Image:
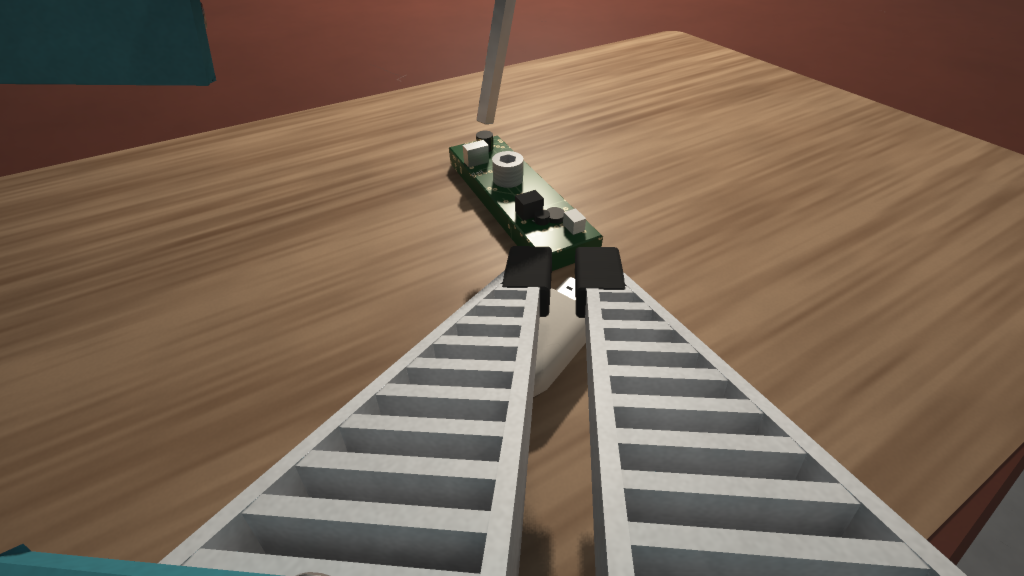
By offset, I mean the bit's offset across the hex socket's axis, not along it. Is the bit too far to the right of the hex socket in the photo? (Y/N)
N
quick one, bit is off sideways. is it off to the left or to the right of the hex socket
to the left
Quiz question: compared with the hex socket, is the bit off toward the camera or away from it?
Toward it
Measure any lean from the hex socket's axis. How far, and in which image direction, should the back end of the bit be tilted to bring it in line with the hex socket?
12° to the left
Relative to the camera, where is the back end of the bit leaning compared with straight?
Away from the camera
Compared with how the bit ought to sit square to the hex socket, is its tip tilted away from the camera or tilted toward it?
Toward it
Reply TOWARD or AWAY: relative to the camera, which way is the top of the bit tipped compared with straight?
AWAY
